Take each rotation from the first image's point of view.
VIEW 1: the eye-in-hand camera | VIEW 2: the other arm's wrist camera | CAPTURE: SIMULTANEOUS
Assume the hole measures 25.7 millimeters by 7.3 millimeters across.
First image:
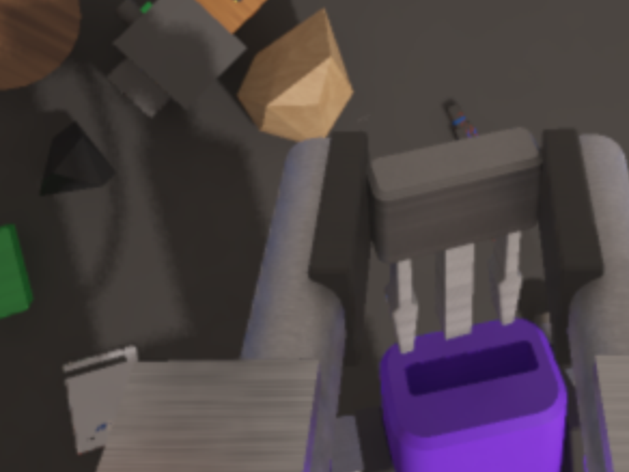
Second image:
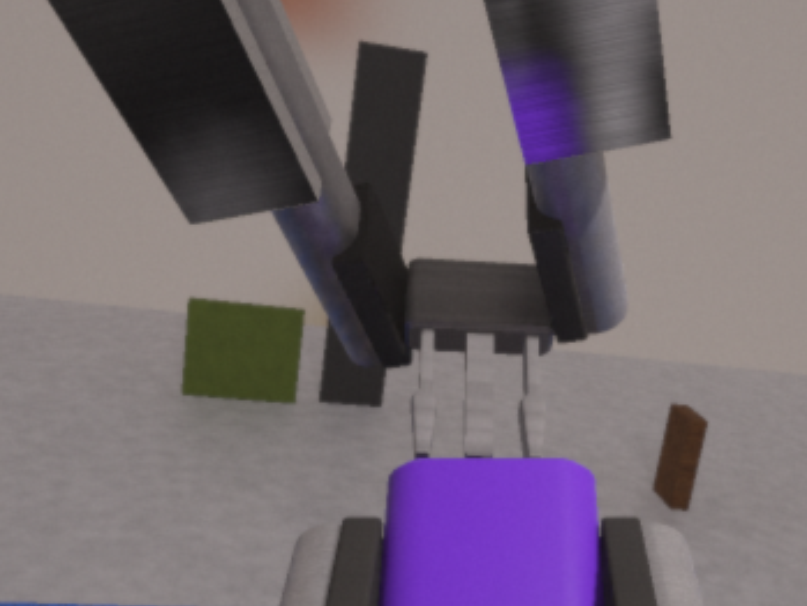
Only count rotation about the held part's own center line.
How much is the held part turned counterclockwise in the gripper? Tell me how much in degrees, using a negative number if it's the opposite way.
17.5
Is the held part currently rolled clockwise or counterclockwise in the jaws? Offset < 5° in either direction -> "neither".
counterclockwise
